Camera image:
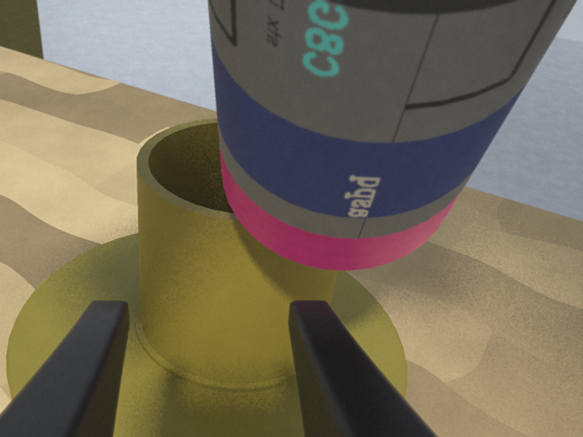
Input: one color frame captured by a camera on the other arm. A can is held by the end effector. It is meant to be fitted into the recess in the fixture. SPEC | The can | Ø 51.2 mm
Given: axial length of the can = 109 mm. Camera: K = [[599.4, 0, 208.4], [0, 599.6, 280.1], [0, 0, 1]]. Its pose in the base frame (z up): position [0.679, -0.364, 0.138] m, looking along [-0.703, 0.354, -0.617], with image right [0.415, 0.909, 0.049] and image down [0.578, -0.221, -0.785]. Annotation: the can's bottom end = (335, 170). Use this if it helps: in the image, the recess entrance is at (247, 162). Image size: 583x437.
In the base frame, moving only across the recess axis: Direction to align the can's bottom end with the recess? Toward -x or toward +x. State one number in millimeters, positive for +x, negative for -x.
-32.6

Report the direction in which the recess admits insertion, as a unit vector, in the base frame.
[0.00, 0.00, -1.00]

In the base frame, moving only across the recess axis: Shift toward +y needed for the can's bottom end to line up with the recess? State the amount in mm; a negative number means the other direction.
-4.2

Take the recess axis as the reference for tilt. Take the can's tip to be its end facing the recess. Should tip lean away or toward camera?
toward

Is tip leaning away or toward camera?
away

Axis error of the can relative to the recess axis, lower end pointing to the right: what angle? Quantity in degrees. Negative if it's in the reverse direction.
1.5

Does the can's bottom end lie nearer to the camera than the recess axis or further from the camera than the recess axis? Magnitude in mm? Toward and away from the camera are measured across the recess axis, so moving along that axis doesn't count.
nearer, 24.7 mm

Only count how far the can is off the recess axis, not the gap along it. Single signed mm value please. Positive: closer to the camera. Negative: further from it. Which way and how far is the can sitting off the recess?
24.7

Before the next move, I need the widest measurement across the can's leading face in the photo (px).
213 px

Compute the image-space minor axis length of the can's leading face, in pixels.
177 px

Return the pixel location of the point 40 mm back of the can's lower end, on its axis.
(367, 32)

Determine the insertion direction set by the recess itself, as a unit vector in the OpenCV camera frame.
[-0.05, 0.79, 0.62]

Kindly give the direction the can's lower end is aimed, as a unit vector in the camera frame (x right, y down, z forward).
[0.06, 0.40, 0.92]

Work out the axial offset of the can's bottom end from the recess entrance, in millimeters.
13.2 mm

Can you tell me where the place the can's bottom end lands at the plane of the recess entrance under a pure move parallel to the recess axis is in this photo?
(325, 220)
